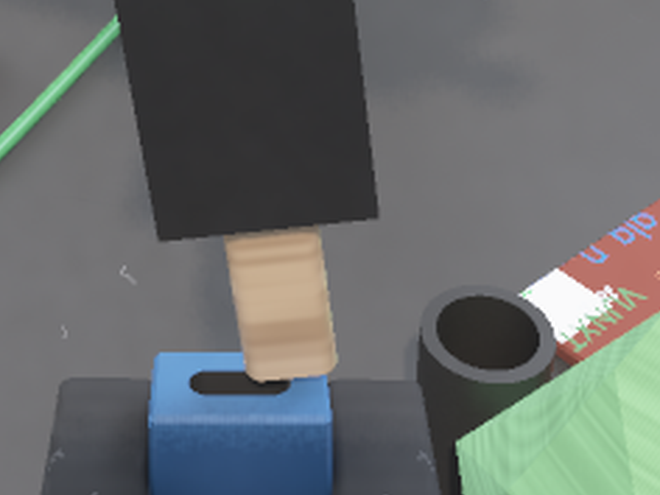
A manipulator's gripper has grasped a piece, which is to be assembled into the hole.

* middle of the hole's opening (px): (239, 382)
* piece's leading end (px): (291, 367)
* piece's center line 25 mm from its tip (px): (249, 85)
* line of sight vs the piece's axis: 50 degrees
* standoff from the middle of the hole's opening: 1.3 mm
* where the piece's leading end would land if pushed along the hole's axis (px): (291, 381)
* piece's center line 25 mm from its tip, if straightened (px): (292, 63)
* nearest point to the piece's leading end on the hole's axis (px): (239, 368)

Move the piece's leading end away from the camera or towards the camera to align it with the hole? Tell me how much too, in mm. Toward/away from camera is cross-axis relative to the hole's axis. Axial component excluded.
towards, 0.3 mm

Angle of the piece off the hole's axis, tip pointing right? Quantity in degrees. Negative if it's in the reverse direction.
7

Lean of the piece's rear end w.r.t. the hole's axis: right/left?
left

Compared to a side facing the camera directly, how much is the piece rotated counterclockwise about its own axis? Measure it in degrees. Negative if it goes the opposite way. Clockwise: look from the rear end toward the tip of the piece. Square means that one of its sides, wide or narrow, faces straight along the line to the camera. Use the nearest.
-4

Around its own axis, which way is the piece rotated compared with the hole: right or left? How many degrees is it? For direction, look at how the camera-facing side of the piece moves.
left, 1 degree

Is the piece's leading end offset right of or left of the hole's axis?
right

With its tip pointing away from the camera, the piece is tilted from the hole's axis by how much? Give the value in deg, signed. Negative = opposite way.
8
